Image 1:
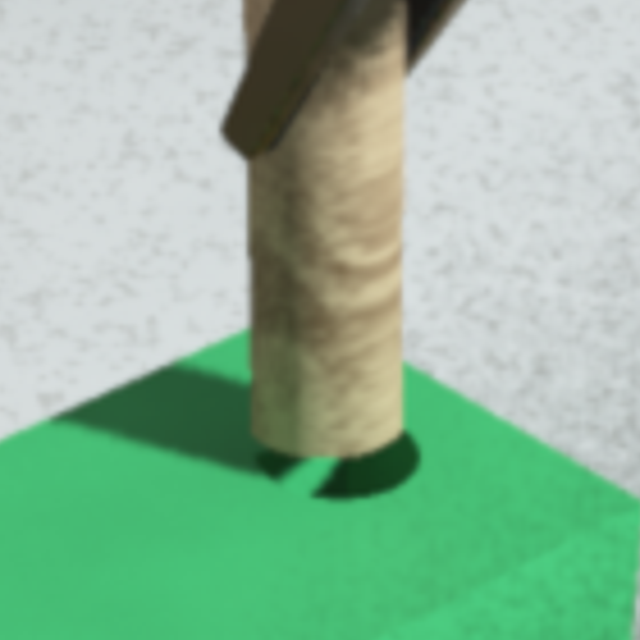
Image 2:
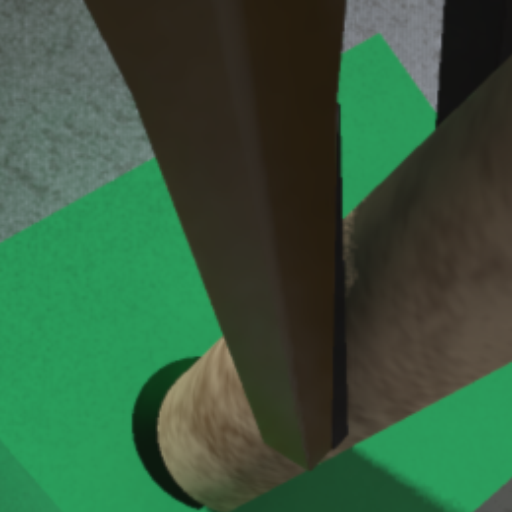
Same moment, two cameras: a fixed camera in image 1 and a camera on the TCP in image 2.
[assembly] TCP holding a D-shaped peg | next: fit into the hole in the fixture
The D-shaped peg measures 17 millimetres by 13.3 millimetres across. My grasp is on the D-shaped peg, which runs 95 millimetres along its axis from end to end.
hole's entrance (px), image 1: [337, 453]
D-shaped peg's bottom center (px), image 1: [325, 421]
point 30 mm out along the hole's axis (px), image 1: [347, 212]
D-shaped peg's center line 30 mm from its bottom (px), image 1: [323, 166]
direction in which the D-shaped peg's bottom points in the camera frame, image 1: [0.02, 0.82, 0.58]
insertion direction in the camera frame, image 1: [-0.03, 0.76, 0.64]
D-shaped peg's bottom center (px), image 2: [234, 438]
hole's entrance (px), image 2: [214, 434]
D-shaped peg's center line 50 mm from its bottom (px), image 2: [458, 282]
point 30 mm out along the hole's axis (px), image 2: [304, 327]
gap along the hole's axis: 3.3 mm
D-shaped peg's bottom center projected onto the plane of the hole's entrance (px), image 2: [226, 447]
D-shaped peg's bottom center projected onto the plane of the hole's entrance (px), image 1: [324, 447]

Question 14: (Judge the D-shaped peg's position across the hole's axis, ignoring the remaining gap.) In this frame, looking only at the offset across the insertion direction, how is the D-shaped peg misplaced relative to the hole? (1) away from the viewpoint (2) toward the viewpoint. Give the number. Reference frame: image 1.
1

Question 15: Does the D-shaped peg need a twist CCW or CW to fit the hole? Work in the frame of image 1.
It needs a 9° twist CW.

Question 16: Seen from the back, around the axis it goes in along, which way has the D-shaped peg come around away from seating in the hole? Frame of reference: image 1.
Counterclockwise

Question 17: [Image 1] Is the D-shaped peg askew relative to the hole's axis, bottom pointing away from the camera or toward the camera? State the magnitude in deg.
toward, 5°

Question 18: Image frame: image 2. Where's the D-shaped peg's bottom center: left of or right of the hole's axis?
right
